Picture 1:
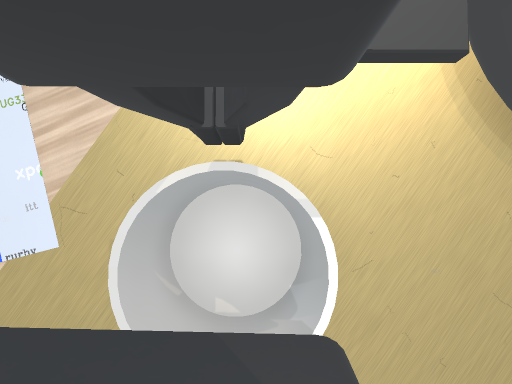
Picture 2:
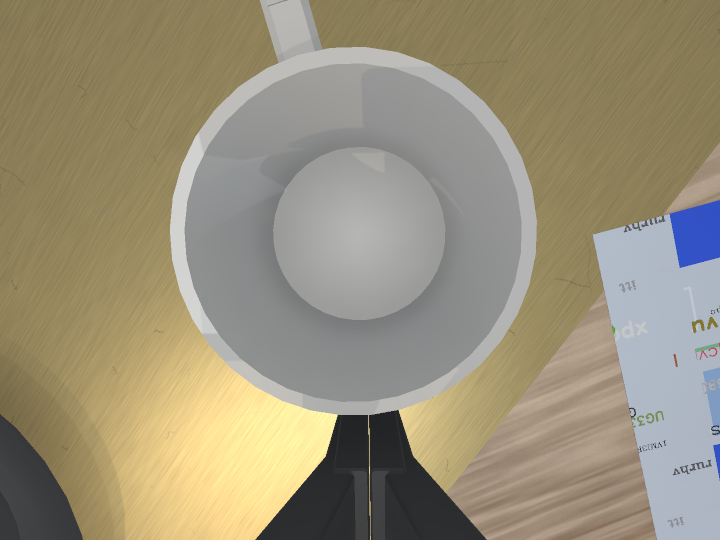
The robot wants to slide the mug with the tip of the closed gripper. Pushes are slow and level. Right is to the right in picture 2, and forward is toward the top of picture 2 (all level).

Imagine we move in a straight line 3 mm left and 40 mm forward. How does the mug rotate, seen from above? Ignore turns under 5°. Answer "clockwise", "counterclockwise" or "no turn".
no turn

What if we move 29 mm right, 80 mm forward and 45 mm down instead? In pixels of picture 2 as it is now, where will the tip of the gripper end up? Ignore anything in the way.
[433, 206]

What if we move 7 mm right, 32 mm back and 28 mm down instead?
[383, 467]

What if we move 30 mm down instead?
[368, 393]

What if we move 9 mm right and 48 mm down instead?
[386, 377]

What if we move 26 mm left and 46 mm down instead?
[312, 378]

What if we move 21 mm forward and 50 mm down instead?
[368, 333]

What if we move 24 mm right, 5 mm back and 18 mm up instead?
[448, 481]

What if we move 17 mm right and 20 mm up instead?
[427, 472]
